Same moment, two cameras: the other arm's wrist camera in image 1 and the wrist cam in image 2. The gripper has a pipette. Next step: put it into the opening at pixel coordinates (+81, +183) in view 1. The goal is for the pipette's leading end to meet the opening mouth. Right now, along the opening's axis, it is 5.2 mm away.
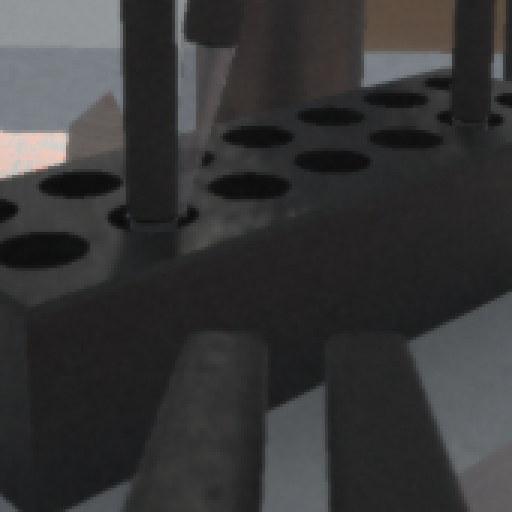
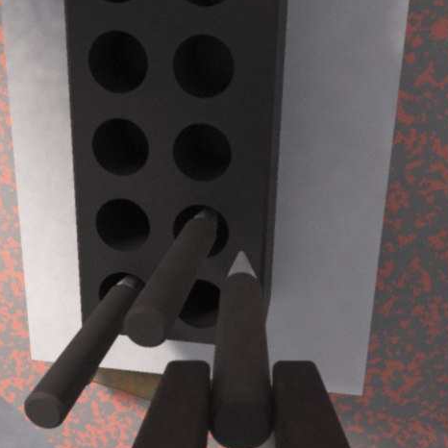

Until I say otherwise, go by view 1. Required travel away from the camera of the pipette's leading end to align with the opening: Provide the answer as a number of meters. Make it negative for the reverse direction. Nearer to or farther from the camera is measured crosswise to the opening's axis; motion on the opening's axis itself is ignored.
0.033
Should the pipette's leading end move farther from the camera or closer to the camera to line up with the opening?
farther
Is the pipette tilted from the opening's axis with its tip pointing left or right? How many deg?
left, 9.8°
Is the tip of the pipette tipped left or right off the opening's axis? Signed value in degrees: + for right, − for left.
-9.8
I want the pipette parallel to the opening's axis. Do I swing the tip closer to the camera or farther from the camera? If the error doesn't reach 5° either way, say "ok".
ok
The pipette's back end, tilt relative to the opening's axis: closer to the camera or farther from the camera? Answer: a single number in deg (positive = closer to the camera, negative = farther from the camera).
2.2
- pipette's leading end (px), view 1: (179, 213)
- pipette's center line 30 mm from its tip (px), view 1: (207, 52)
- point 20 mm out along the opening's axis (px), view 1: (77, 89)
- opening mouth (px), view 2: (122, 225)
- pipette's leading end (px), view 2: (241, 254)
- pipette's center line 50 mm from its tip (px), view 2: (241, 318)
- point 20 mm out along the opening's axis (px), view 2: (99, 249)
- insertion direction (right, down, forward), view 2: [0.13, -0.32, 0.94]
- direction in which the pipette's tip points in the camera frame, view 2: [0.00, -0.21, 0.98]
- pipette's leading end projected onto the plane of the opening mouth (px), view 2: (243, 247)
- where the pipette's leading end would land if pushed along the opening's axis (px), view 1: (180, 240)
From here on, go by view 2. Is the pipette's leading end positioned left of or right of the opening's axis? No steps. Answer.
right
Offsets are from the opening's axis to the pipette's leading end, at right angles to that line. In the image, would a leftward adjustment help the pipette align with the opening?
Yes
